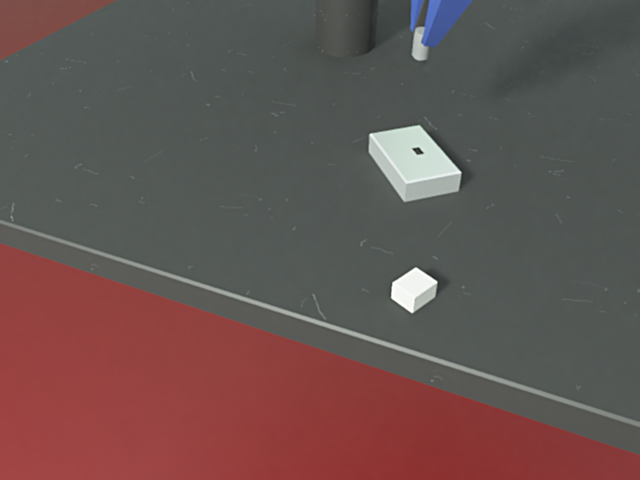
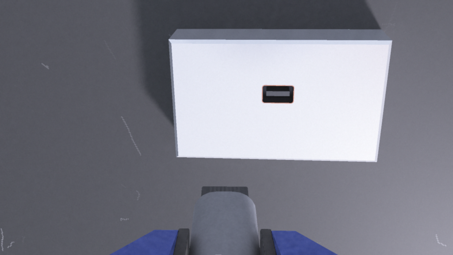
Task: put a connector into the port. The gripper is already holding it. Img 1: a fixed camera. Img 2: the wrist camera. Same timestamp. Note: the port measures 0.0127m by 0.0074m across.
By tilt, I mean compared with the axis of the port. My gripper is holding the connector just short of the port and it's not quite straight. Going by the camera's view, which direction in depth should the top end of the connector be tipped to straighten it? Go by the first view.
Away from the camera
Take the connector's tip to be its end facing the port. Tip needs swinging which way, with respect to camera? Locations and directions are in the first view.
Toward the camera.
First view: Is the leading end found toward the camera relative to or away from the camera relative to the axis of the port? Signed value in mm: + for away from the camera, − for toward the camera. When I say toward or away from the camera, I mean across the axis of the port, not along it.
13.4
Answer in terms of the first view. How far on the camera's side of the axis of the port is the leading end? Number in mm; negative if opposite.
-13.4
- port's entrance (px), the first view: [418, 151]
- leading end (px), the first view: [419, 63]
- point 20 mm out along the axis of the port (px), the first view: [420, 132]
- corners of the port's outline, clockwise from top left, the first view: [411, 148], [418, 147], [424, 153], [417, 155]
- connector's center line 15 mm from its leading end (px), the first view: [421, 47]
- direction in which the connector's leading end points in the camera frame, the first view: [0.00, 0.71, 0.70]
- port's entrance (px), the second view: [277, 94]
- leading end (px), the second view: [224, 196]
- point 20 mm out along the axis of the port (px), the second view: [278, 112]
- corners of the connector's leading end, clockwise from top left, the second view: [201, 185], [247, 186], [247, 207], [202, 207]
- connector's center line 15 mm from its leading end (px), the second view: [224, 232]
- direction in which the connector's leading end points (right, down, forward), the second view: [0.00, -0.42, 0.91]
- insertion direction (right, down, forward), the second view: [0.08, -0.40, 0.91]
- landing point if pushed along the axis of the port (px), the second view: [241, 93]
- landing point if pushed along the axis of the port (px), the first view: [411, 143]
